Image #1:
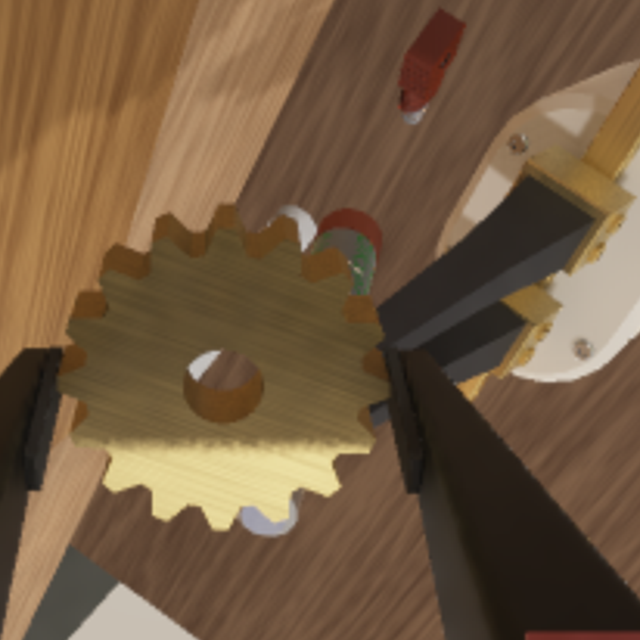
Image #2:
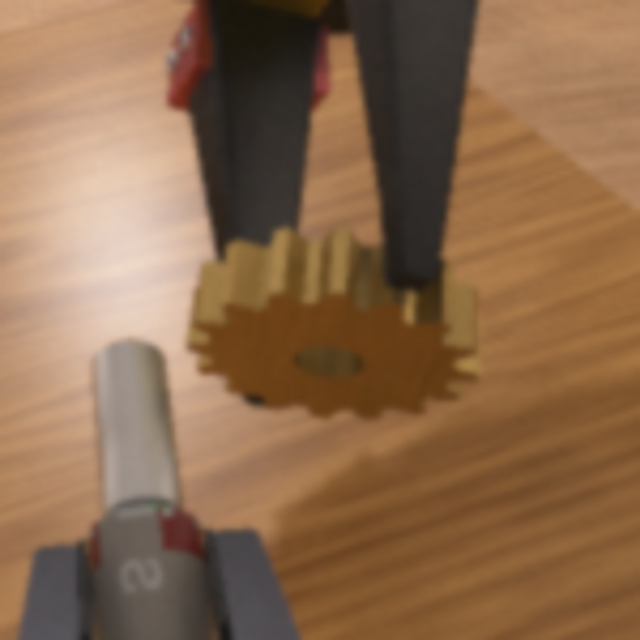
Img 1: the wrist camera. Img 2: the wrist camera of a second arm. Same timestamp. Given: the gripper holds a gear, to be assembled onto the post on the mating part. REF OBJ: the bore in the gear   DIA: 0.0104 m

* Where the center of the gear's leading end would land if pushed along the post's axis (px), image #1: [233, 331]

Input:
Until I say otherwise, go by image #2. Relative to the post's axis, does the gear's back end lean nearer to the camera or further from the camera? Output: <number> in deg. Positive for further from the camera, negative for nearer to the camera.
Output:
-7.1

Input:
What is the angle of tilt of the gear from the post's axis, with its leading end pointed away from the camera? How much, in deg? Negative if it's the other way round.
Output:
+7.1
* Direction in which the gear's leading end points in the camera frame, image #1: [0.02, -0.42, 0.91]
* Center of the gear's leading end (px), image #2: [328, 362]
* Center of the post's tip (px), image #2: [127, 353]
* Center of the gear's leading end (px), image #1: [223, 355]
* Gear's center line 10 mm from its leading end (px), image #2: [333, 303]

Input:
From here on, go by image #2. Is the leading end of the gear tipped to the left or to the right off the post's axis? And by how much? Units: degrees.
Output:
Left, 14.8°

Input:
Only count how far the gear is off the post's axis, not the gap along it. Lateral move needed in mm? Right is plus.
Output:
-27.7 mm

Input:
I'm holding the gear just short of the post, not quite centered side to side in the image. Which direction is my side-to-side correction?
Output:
Leftward.
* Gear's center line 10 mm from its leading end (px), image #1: [223, 386]
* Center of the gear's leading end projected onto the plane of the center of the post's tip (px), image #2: [336, 397]

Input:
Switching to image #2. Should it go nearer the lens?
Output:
Yes
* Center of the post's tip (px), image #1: [263, 517]
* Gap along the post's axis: 6.2 mm
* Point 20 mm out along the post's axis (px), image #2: [116, 240]
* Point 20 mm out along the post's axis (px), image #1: [234, 609]
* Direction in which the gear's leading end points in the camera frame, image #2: [-0.17, 0.85, -0.49]
